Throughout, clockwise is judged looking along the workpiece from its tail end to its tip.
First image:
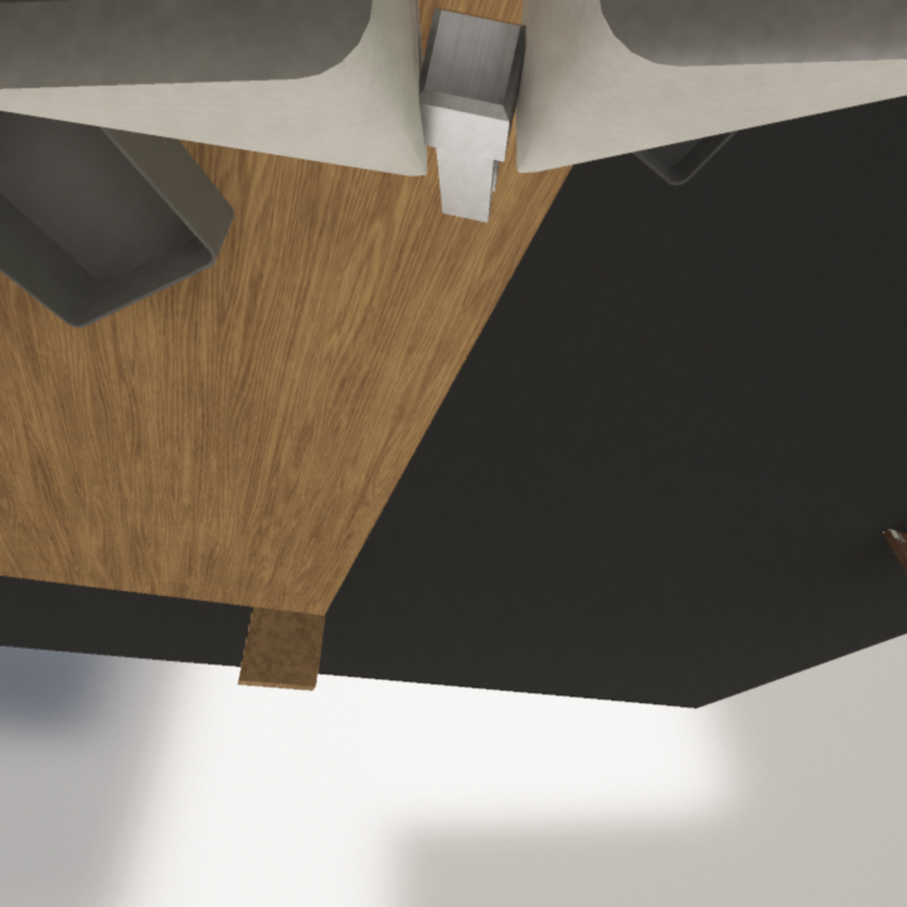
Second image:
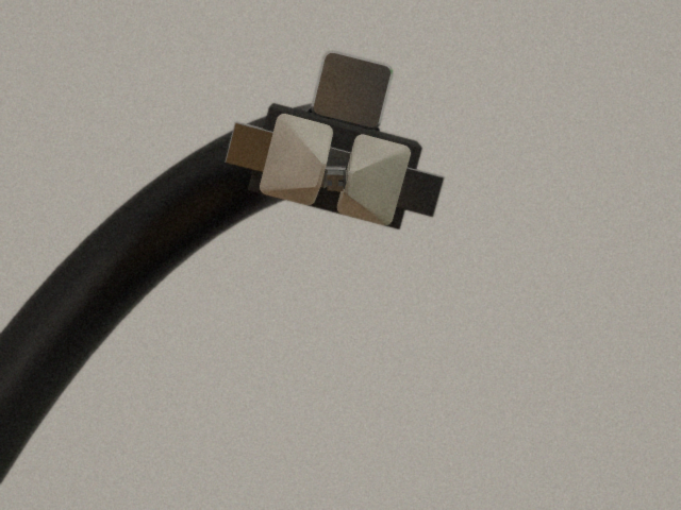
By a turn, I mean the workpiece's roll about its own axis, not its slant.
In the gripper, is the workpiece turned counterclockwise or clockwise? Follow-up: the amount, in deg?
Clockwise, 13 degrees
